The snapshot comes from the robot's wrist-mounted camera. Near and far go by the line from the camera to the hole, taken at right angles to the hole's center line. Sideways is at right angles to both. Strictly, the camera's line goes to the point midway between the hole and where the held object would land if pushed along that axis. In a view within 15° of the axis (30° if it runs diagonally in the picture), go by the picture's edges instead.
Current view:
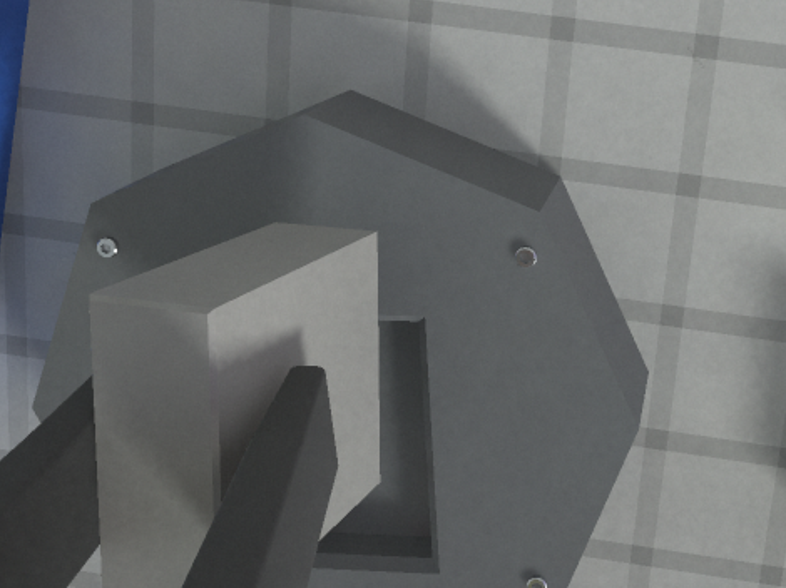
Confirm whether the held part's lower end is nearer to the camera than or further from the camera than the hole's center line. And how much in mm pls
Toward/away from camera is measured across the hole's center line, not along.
21.8 mm nearer
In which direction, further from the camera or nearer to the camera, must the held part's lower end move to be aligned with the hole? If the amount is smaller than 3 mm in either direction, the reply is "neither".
further
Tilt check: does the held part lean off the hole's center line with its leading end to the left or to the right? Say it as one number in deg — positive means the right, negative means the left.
10.8
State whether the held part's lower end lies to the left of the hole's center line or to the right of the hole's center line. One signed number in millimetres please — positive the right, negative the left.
-14.8
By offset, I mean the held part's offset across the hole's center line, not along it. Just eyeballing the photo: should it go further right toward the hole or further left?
It should go further right.
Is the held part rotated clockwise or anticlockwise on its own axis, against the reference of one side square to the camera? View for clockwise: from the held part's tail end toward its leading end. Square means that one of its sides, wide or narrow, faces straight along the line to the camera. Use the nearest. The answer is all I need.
clockwise
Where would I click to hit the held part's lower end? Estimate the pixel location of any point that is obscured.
(330, 351)
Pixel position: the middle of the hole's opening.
(358, 446)
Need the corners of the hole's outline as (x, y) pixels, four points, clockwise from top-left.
(283, 322), (415, 325), (429, 564), (304, 559)
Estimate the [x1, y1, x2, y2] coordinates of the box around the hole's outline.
[283, 322, 429, 564]
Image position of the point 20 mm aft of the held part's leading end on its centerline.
(258, 397)
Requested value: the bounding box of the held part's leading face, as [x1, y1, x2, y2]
[281, 225, 378, 476]
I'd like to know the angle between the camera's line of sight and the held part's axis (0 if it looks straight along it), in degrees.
37.9
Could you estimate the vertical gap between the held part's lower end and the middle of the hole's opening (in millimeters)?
12.4
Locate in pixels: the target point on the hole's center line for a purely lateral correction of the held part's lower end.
(332, 483)
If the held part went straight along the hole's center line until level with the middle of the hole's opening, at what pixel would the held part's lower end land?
(356, 320)
